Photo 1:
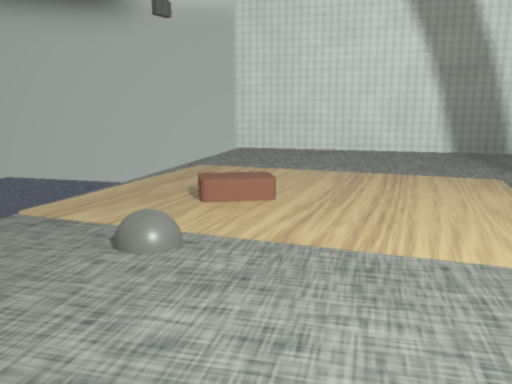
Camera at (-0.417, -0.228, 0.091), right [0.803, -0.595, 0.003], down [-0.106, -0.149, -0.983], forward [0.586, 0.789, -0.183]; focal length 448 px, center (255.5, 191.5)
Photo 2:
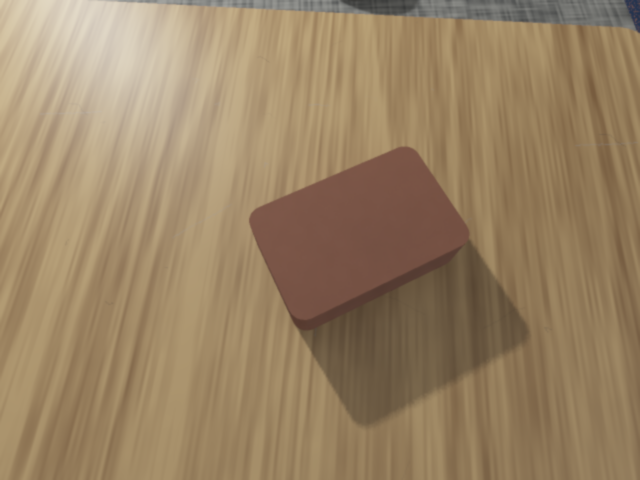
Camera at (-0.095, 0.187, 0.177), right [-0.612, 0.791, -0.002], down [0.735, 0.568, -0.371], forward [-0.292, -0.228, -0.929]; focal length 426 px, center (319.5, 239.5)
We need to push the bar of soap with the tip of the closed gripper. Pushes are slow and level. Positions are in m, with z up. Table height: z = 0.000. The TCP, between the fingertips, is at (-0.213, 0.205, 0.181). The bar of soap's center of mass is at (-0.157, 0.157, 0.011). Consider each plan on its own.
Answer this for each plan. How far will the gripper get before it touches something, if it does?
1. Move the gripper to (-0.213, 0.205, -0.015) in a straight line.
About 0.181 m
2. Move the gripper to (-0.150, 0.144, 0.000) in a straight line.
About 0.177 m
